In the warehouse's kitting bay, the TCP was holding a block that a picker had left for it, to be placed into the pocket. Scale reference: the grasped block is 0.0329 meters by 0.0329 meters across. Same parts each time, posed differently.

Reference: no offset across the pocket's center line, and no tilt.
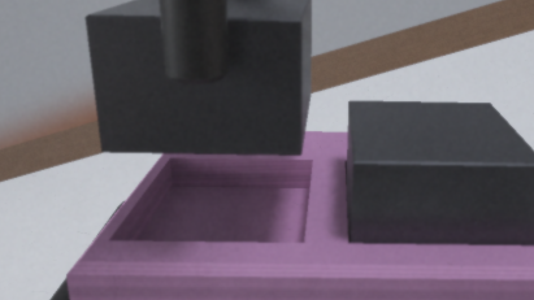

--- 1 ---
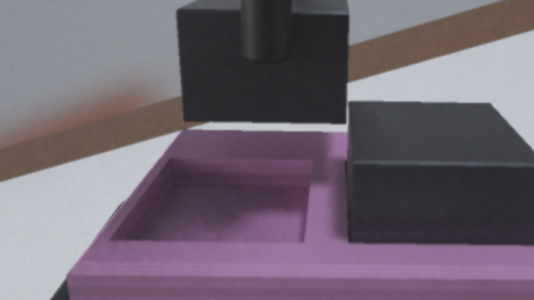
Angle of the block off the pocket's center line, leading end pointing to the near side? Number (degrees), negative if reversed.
0
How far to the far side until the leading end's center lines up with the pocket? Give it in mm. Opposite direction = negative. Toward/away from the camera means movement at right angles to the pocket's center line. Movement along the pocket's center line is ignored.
-17.2
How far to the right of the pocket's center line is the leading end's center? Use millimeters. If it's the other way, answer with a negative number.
10.9
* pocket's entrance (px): (226, 193)

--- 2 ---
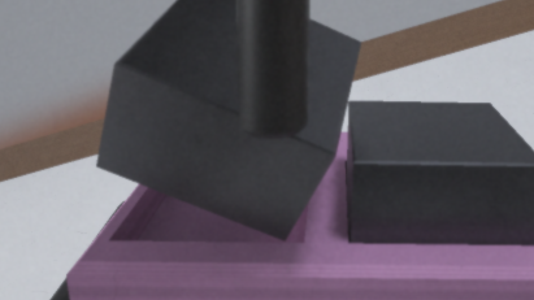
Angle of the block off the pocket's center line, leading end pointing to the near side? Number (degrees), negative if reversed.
-26
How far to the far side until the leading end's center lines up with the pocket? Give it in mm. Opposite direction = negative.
3.8
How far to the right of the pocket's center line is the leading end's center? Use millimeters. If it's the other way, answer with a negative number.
0.2
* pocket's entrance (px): (226, 193)

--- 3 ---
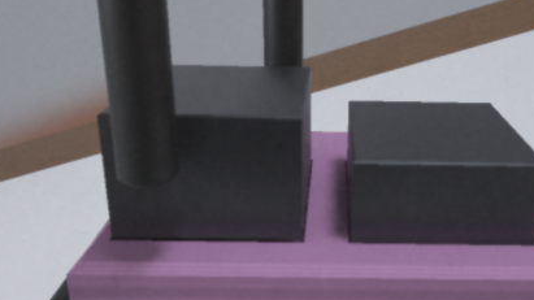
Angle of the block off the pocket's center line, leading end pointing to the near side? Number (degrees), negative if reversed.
0
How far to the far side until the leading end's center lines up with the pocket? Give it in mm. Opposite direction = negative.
0.1
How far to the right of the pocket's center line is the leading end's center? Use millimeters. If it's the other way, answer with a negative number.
0.0
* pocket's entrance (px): (226, 193)

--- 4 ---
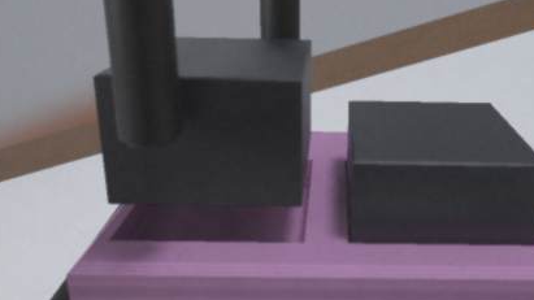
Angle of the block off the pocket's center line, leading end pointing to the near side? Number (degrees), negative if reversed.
0
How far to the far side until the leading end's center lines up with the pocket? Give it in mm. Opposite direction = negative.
0.0
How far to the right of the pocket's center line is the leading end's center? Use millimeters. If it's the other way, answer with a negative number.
0.0
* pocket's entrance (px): (226, 193)

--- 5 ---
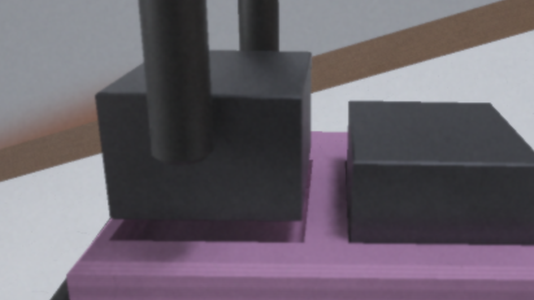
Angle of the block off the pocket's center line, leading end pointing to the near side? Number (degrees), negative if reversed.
0
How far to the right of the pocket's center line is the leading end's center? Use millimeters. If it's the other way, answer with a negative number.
0.0
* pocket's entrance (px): (226, 193)

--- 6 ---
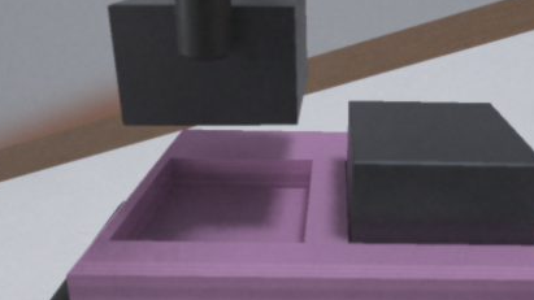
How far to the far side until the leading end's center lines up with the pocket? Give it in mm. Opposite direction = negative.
-12.5
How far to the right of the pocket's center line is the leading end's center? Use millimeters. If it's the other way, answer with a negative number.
1.2
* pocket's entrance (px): (226, 193)

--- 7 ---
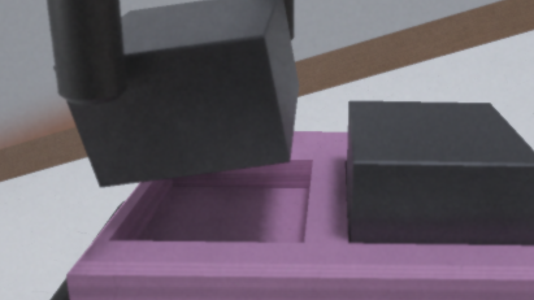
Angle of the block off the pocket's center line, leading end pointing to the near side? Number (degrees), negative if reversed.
-4
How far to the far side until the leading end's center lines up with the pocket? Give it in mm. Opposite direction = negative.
-1.6
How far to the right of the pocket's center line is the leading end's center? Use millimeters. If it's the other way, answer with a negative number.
-1.8
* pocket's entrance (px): (226, 193)
